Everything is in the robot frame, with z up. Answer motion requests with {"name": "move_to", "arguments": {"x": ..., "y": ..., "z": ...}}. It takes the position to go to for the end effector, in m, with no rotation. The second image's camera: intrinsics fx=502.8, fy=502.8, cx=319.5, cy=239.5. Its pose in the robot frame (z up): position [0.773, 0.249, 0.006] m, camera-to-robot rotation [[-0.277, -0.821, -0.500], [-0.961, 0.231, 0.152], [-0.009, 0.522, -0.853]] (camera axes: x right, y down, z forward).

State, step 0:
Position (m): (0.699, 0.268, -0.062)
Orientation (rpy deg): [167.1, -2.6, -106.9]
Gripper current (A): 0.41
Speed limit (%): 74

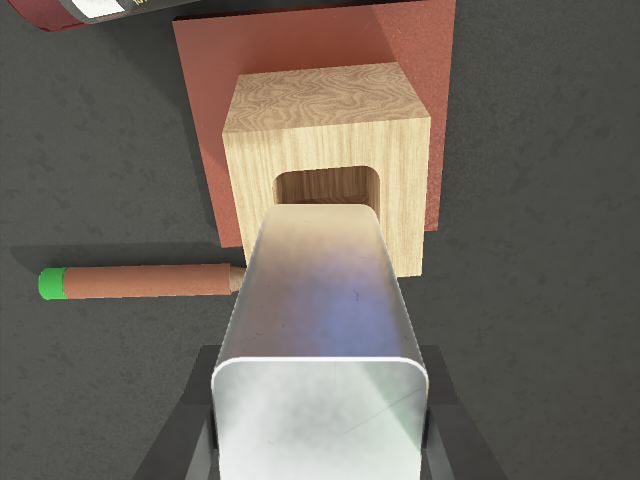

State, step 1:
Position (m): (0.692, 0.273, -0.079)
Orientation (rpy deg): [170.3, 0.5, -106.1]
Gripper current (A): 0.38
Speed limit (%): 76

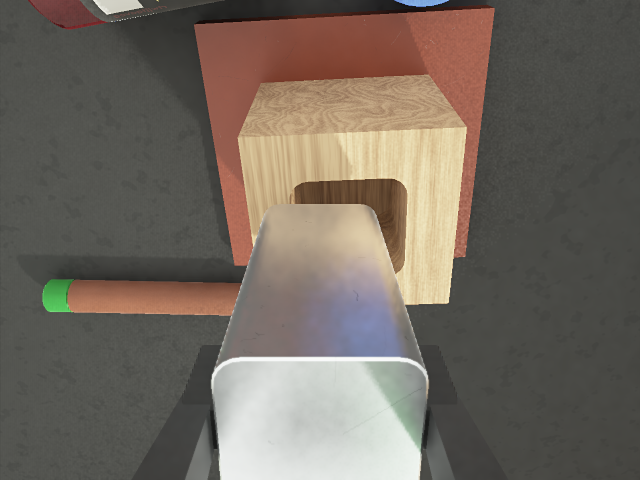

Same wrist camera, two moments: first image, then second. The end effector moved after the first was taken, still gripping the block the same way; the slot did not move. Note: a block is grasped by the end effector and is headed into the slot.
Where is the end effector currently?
(0.692, 0.273, -0.079)
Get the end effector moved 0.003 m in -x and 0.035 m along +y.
{"name": "move_to", "arguments": {"x": 0.689, "y": 0.308, "z": -0.079}}
